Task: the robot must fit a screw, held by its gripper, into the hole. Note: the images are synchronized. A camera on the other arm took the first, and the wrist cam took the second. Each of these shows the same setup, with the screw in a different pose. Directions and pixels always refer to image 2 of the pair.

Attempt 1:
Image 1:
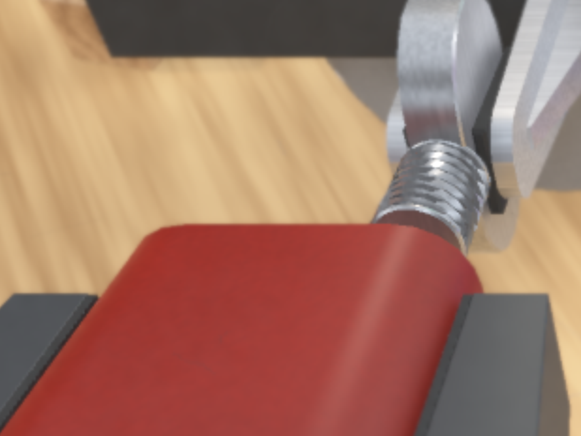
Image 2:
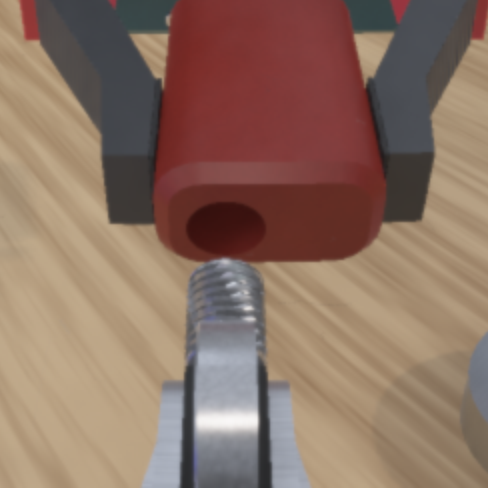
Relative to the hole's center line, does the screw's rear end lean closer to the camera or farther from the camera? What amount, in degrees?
0.0 degrees
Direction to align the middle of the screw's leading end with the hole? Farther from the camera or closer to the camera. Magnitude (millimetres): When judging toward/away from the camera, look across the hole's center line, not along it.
0.0 mm
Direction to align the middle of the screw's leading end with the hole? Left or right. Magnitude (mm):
0.0 mm
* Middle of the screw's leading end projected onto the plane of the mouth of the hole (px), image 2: (225, 229)
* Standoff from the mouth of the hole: 9.4 mm

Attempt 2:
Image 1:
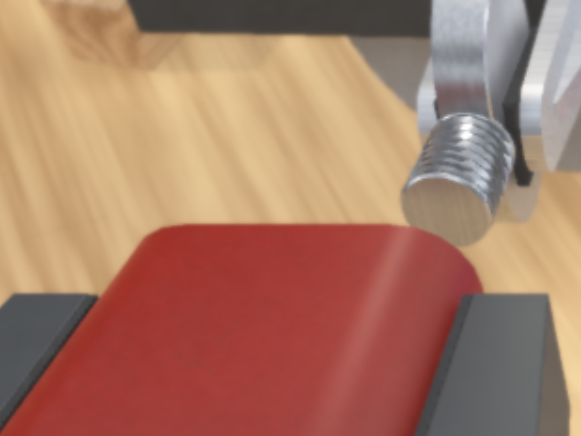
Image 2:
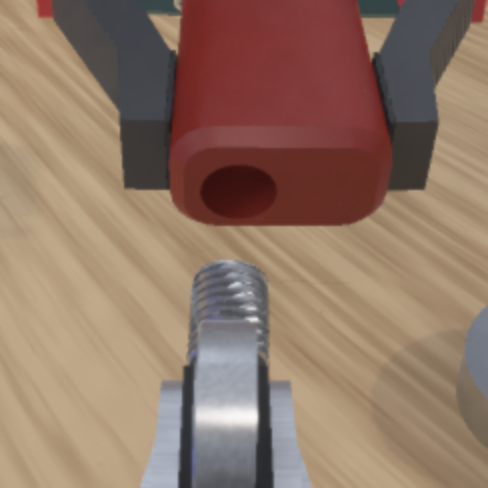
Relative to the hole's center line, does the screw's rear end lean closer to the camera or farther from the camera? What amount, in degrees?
0.5 degrees closer
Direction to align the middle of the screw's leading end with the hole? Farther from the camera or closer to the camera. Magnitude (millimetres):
0.6 mm closer
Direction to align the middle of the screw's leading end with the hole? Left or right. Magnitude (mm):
1.3 mm right
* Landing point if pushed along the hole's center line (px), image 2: (229, 195)
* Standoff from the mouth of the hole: 16.2 mm
